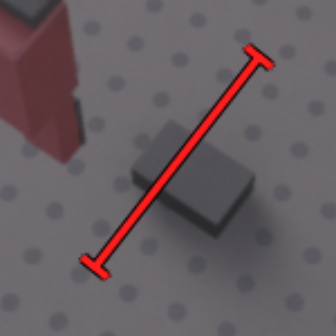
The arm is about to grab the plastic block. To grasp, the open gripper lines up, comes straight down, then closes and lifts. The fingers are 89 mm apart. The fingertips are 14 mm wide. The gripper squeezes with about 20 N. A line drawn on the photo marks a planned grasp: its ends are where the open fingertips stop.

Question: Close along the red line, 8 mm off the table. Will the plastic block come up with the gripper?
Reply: Yes.
